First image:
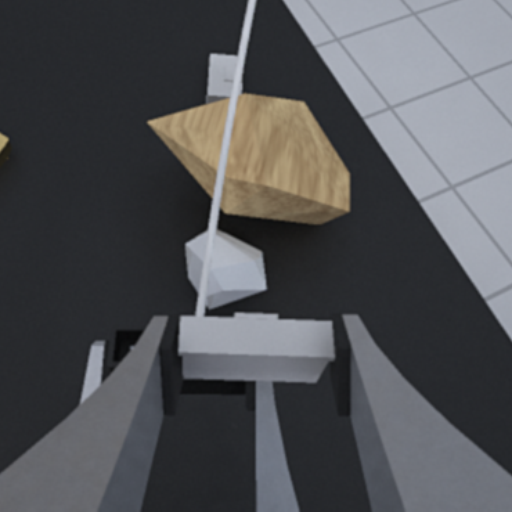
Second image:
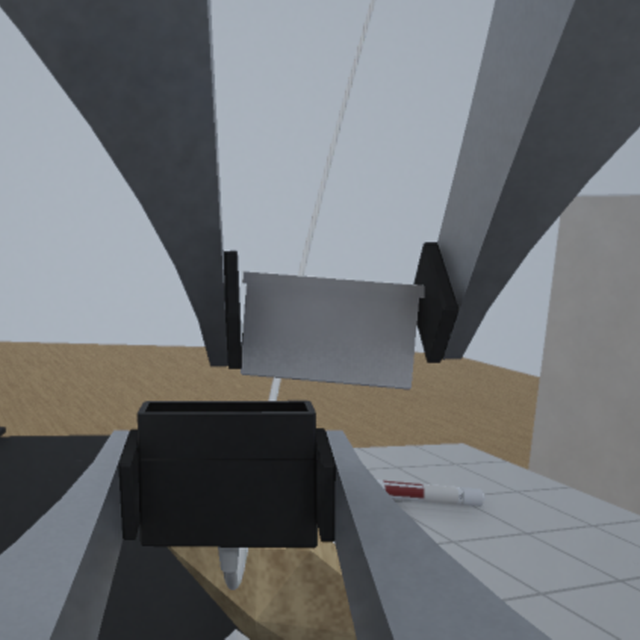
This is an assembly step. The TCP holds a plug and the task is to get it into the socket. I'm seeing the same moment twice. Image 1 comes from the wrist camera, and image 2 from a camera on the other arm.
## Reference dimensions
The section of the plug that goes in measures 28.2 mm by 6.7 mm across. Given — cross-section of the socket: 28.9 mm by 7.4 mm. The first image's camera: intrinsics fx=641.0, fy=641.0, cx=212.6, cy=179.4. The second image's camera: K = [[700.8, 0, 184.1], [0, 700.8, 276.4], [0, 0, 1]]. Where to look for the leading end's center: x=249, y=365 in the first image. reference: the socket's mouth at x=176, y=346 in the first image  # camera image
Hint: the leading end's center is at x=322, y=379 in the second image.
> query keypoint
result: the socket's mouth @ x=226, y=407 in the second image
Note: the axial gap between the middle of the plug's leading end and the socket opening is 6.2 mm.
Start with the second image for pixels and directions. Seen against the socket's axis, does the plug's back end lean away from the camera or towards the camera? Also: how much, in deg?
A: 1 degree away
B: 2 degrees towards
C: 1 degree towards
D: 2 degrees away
D
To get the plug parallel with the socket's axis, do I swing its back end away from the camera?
no
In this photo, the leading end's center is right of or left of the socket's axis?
right
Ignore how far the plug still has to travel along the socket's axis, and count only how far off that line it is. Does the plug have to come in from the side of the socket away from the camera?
No
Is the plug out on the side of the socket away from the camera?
No
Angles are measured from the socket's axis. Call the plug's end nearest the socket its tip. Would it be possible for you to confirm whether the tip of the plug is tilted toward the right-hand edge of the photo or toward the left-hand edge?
It is tilted toward the left-hand edge.
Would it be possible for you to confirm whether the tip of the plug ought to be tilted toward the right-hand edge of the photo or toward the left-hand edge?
It ought to be tilted toward the right-hand edge.
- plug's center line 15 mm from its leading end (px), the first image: x=255, y=340
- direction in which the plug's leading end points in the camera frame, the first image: [-0.04, 0.56, 0.83]
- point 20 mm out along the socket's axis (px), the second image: x=223, y=297
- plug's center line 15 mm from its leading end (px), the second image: x=329, y=291
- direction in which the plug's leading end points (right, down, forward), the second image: [-0.08, 1.00, 0.03]
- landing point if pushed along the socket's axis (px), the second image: x=322, y=414
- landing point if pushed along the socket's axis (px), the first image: x=249, y=373
